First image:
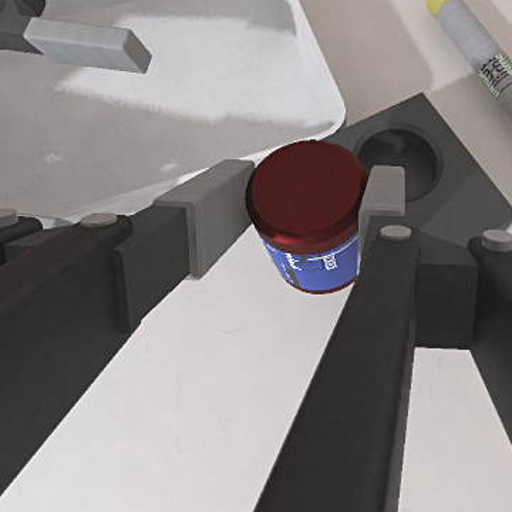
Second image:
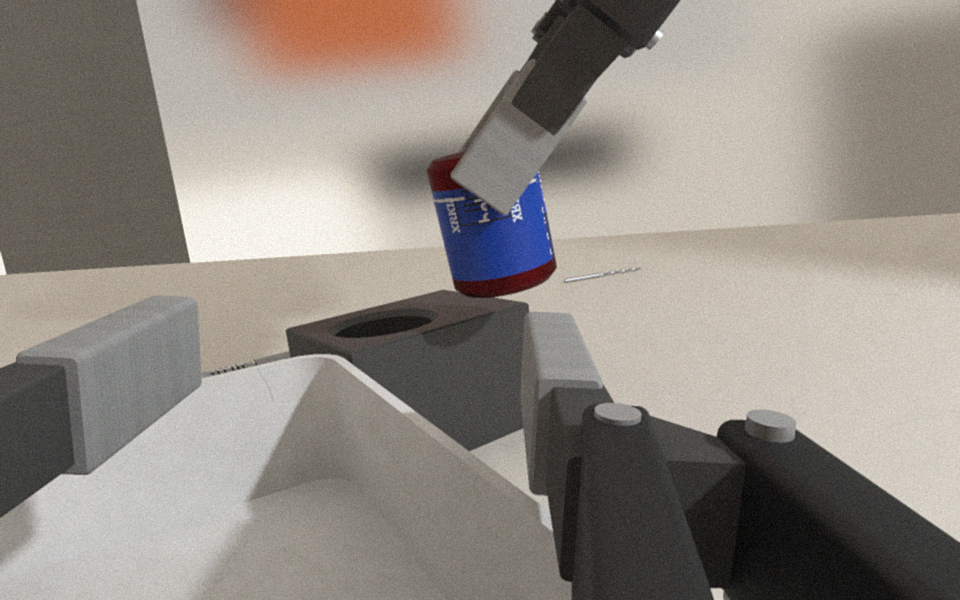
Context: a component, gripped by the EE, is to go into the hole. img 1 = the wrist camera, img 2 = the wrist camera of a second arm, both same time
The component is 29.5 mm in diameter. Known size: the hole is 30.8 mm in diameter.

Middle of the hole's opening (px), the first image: (397, 160)
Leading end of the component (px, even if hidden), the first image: (324, 248)
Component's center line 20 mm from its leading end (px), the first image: (316, 218)
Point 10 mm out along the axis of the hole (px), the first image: (400, 146)
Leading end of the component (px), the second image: (506, 282)
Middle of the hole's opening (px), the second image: (383, 322)
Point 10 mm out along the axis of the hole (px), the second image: (378, 291)
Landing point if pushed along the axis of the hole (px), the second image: (511, 323)
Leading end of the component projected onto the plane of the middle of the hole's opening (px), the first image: (326, 259)

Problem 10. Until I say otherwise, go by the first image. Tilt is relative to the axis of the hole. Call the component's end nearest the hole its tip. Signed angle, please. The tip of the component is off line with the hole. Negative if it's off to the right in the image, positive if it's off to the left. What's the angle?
-4°

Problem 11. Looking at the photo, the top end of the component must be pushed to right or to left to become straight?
right

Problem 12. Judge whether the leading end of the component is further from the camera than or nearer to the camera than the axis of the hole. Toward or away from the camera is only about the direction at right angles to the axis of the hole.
Nearer

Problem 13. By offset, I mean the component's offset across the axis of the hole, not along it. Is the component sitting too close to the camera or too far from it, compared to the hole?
Too close

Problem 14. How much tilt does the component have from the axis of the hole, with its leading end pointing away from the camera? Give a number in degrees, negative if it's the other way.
-6
